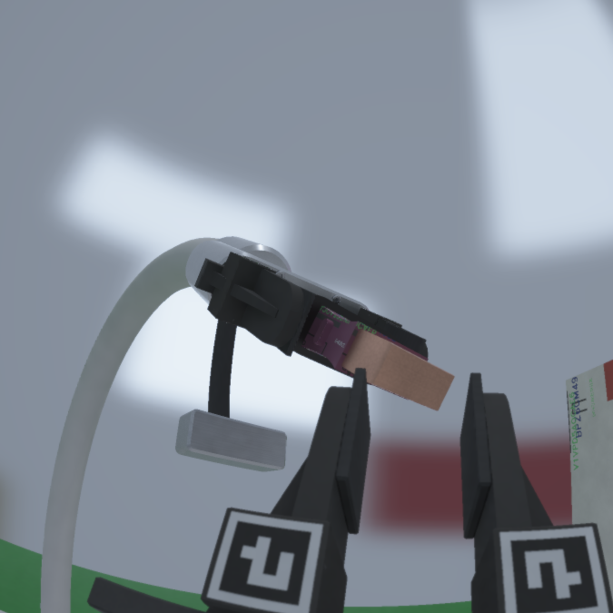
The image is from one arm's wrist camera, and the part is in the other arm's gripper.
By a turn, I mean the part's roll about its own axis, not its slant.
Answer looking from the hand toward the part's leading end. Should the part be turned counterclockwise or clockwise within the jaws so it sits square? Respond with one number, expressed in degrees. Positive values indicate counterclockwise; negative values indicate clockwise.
-5.8

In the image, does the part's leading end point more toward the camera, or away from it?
Toward

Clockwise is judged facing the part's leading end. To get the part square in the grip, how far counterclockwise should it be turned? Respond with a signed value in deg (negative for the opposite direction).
5.8
